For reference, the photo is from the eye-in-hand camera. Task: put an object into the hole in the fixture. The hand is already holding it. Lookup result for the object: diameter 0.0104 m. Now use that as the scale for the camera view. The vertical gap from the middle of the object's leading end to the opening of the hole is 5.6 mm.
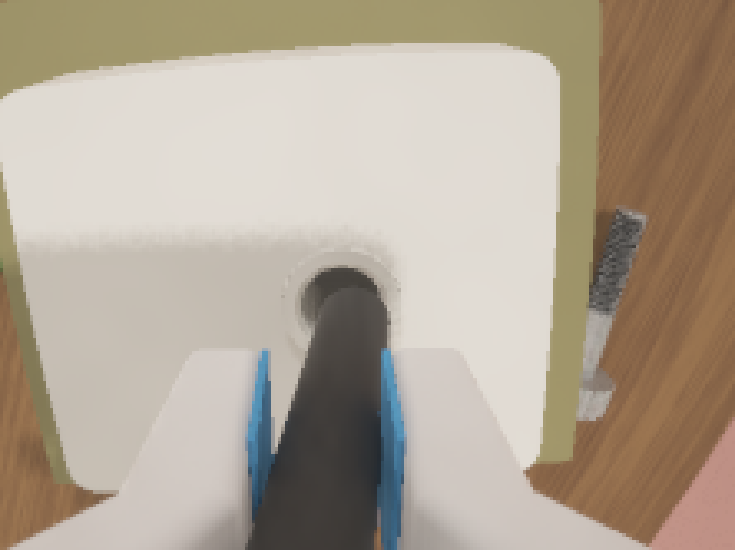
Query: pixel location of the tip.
(354, 321)
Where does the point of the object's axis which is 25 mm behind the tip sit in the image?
(340, 395)
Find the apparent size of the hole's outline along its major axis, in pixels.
82 px
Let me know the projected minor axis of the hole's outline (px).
75 px
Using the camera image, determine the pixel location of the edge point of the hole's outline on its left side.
(301, 311)
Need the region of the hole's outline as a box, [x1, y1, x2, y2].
[301, 269, 382, 344]
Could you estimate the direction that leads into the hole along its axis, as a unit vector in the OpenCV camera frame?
[0.02, -0.47, 0.88]
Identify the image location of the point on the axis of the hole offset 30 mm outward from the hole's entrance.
(347, 405)
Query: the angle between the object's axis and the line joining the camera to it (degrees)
20 deg
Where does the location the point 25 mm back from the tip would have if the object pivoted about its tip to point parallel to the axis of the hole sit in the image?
(362, 406)
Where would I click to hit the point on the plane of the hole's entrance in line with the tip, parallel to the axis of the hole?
(352, 306)
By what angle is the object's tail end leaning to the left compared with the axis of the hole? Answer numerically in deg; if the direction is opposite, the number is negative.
+5
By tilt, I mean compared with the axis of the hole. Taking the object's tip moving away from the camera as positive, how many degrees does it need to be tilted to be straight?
-4°
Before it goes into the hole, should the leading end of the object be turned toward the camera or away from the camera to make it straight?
toward
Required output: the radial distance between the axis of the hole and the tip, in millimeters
1.6 mm
